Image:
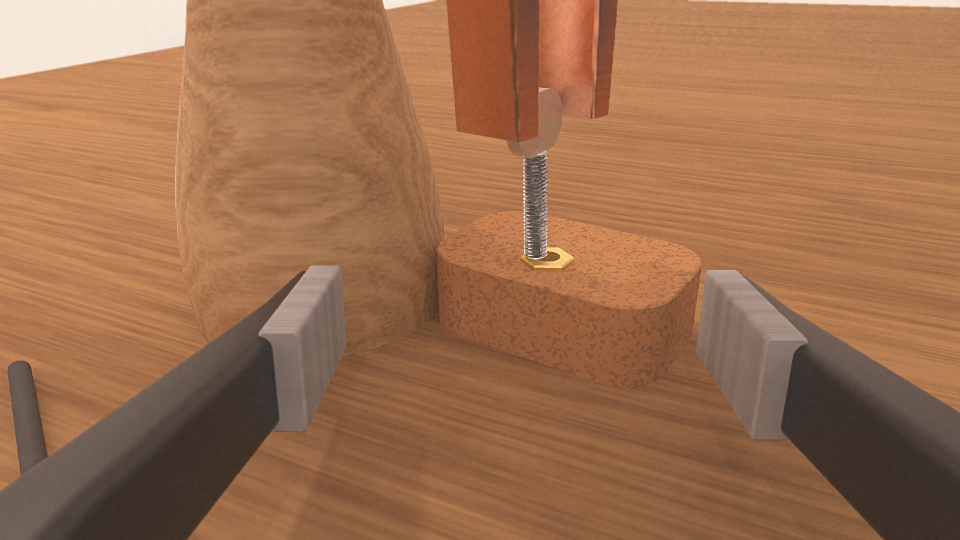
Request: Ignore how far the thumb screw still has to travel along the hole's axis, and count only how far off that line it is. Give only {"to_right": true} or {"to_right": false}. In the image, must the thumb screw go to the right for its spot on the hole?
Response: {"to_right": true}
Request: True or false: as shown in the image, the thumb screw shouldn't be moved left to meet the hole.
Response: True
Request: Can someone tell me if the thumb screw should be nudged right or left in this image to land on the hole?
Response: It should be nudged right.
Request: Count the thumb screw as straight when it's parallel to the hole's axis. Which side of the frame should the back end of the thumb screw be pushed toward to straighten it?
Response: Right
